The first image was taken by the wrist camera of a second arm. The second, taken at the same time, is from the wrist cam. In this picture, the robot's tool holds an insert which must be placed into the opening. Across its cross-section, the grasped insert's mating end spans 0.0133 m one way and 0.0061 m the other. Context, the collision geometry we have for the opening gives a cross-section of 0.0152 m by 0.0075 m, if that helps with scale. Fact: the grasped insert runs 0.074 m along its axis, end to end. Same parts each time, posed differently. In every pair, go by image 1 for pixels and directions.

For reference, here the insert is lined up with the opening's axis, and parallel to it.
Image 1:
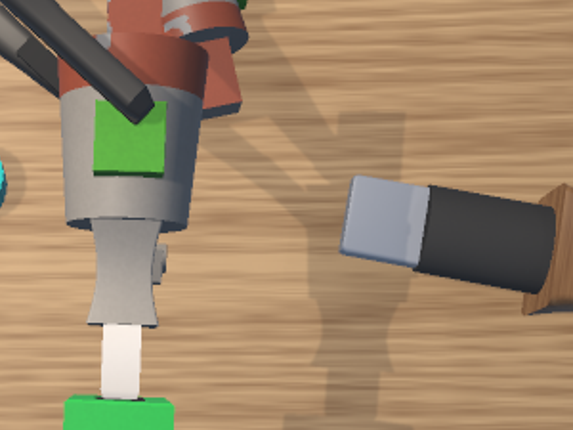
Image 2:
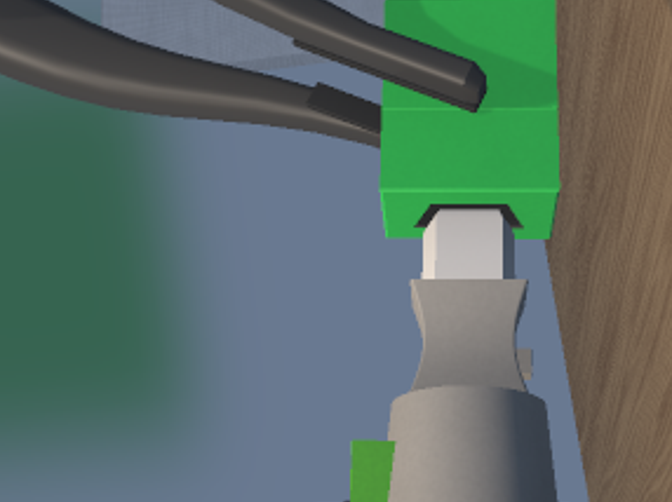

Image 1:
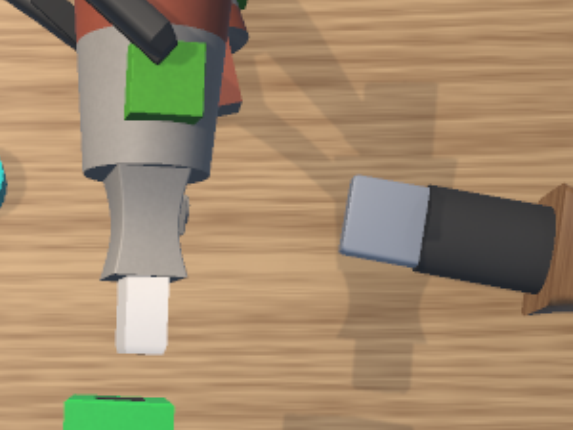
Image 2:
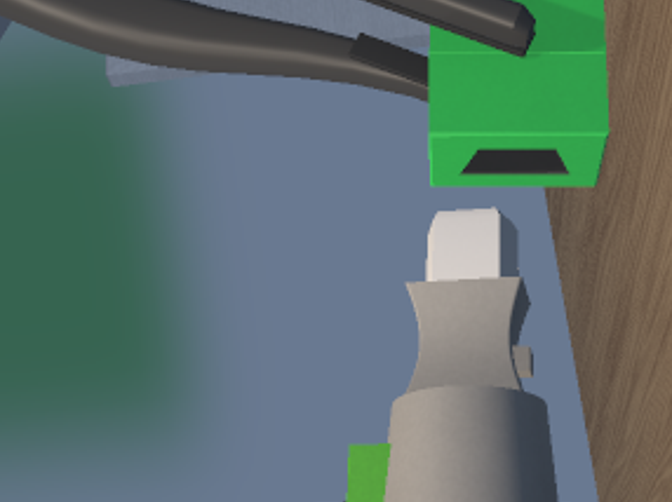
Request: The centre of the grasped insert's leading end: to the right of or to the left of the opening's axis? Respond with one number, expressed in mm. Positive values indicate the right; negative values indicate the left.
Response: 2.8

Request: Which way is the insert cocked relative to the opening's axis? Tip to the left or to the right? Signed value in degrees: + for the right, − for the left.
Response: 0
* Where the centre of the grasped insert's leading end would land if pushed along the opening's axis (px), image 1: (136, 400)
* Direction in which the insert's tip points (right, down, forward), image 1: [-0.04, 1.00, -0.02]
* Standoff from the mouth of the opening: 7.4 mm

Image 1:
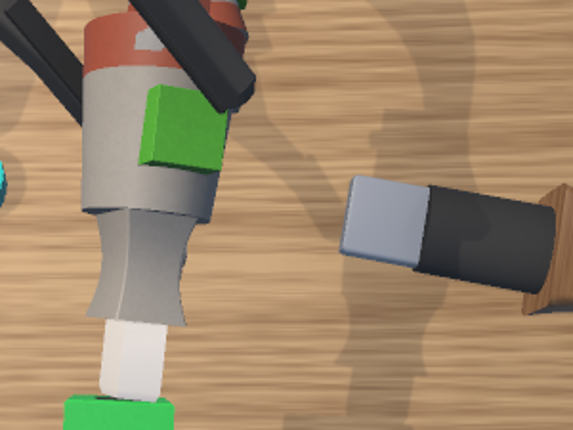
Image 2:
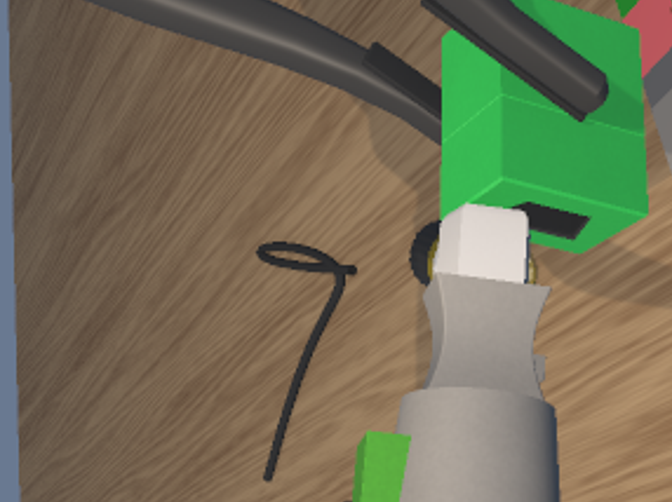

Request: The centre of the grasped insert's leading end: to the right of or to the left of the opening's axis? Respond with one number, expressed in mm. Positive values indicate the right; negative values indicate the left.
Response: 1.0

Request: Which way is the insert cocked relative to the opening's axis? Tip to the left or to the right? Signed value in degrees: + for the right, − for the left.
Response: -4
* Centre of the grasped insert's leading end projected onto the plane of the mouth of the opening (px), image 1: (125, 400)
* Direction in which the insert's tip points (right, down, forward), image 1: [-0.10, 0.99, 0.02]
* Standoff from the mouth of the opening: 0.6 mm

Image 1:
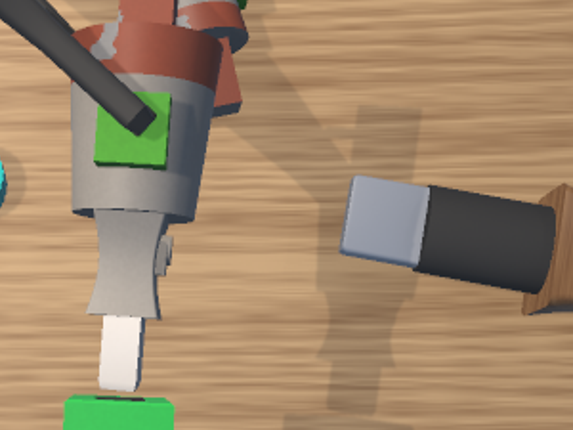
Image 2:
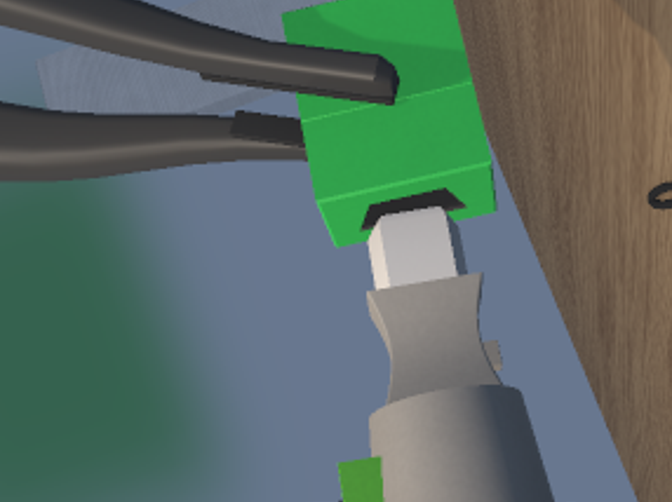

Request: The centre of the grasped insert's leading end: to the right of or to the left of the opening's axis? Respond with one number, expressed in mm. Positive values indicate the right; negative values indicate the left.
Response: -0.1

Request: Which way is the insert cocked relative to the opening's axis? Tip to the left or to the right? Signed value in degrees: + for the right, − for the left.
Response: -2
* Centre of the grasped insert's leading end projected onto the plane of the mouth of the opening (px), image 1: (118, 398)
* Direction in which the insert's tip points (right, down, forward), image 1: [-0.08, 1.00, 0.02]
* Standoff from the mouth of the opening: 1.6 mm
